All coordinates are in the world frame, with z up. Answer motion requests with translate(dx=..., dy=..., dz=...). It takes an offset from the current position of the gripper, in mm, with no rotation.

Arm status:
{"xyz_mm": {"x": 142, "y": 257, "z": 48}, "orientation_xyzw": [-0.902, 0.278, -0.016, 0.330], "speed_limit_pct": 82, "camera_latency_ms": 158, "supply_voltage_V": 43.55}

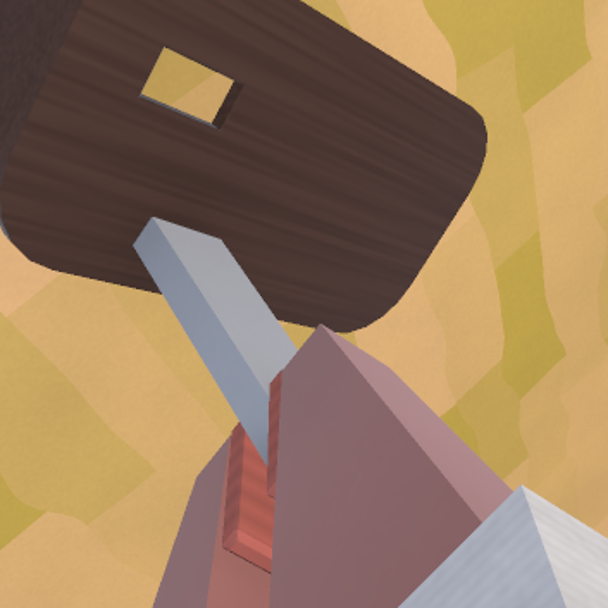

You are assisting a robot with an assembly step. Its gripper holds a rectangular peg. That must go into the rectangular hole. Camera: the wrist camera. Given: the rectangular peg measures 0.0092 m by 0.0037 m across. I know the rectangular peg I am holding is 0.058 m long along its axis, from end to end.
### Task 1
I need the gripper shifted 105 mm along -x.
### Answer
translate(dx=-105, dy=0, dz=0)
